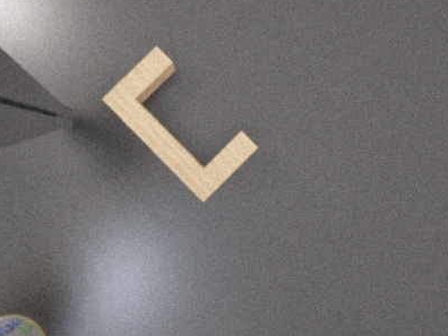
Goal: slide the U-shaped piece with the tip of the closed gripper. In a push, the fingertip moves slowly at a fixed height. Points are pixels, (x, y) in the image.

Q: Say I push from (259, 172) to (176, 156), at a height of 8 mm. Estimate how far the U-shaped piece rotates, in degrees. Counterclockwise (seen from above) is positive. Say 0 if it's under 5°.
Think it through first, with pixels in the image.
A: In the image, it goes mostly left.
The center of mass is at (173, 131).
The push's line passes below the center of mass.
Pushing left, below the center of mass, turns it clockwise.
Answer: -12
